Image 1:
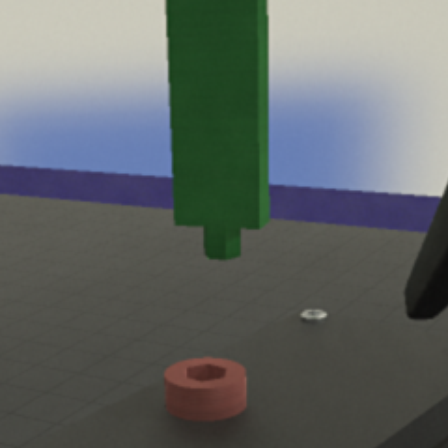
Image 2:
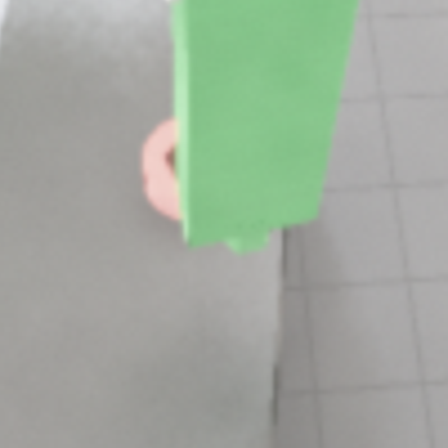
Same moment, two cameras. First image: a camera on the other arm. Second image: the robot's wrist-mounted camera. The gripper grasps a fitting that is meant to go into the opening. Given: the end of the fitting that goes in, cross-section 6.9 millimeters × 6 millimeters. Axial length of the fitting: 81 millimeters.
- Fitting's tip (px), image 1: (222, 255)
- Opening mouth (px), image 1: (204, 372)
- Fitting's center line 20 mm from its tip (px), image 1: (219, 141)
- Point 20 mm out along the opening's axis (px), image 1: (201, 256)
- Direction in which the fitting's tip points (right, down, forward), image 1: [0.05, 0.92, 0.38]
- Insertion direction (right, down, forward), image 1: [0.05, 0.92, 0.38]
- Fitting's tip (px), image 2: (245, 230)
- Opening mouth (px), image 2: (191, 159)
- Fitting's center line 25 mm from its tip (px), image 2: (253, 140)
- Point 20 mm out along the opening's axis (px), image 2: (191, 90)
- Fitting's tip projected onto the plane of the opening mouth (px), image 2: (242, 274)
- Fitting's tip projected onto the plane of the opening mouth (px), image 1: (224, 335)
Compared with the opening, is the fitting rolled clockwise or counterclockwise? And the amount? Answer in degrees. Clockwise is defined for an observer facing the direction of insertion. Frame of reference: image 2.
19° counterclockwise
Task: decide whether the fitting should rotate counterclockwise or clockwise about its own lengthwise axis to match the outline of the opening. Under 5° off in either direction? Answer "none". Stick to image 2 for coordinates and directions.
Clockwise
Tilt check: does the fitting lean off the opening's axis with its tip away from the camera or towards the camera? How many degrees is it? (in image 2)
0°
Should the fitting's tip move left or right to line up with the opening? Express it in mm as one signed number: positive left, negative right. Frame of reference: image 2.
7
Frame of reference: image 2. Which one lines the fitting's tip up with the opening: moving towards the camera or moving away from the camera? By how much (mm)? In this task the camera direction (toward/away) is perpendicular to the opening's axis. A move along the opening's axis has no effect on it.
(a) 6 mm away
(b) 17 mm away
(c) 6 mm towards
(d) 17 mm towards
b
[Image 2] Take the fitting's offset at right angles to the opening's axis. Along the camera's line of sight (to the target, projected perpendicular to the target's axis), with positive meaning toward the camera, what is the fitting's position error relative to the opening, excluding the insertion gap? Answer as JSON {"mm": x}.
{"mm": 17}
